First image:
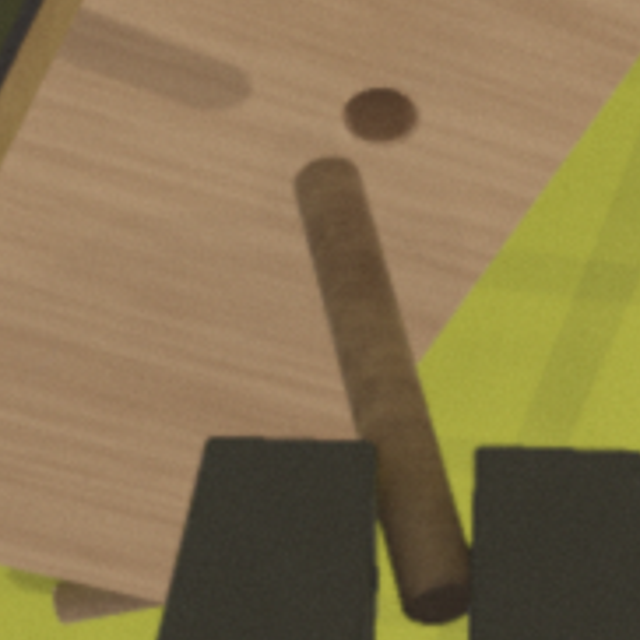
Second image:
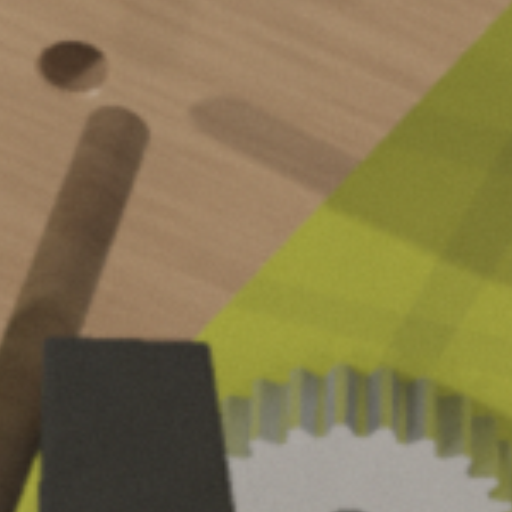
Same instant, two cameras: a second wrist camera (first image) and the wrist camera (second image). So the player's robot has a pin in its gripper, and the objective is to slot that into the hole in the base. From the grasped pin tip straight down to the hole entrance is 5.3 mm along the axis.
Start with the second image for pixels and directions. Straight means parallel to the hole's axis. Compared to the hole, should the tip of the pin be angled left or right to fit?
Left.

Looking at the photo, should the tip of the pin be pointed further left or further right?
It should be pointed further left.

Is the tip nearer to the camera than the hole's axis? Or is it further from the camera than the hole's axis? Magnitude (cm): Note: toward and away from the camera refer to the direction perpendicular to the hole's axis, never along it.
Nearer, 0.04 cm

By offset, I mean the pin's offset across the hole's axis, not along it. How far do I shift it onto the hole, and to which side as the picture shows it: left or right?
3.6 mm to the left

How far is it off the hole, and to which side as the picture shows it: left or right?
3.6 mm to the right
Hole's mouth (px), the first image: (378, 118)
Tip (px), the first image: (325, 177)
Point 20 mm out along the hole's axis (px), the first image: (392, 344)
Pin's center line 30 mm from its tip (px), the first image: (426, 547)
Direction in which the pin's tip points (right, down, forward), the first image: [-0.22, -0.68, 0.70]
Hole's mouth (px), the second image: (74, 69)
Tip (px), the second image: (119, 126)
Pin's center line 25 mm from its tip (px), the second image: (13, 409)
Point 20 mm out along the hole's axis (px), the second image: (40, 287)
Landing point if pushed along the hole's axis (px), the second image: (126, 72)
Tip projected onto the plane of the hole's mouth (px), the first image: (324, 122)

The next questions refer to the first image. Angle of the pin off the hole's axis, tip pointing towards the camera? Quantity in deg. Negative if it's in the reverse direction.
0
